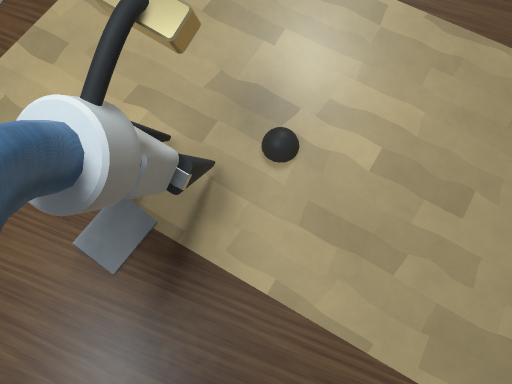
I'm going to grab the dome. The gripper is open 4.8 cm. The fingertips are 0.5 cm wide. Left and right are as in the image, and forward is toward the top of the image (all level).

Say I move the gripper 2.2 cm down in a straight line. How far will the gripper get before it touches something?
About 0.9 cm
